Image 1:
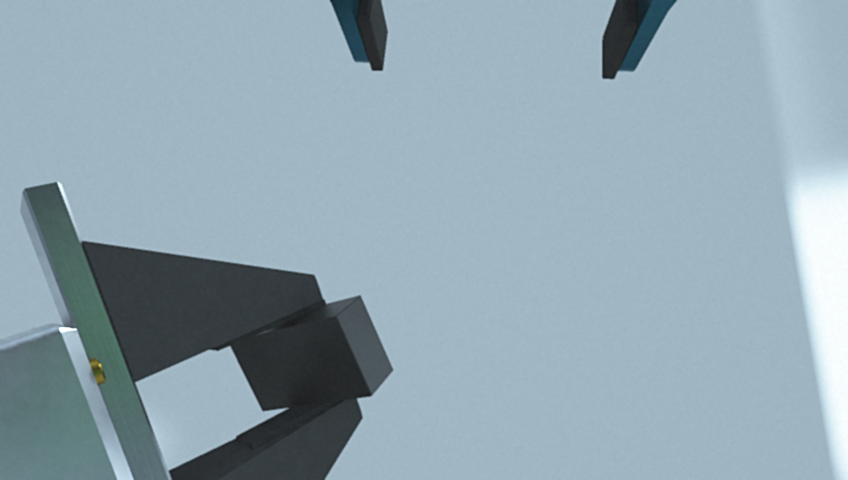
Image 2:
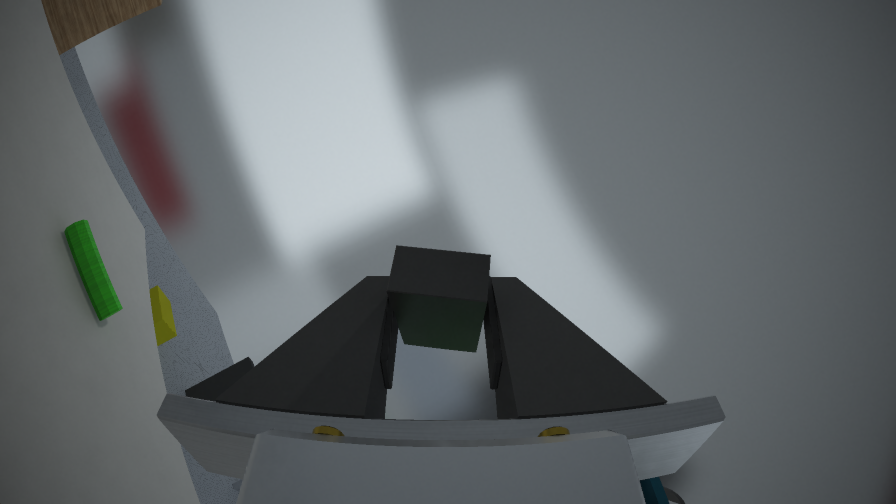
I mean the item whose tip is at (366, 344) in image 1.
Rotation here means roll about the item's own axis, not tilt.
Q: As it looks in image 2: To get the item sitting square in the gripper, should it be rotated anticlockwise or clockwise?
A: anticlockwise

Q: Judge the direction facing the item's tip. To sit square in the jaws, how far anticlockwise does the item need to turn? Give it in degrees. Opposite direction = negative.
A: -7

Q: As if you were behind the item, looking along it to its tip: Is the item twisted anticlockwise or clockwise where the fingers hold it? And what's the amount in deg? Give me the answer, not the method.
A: 7° clockwise

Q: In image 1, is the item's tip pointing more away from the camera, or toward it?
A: toward
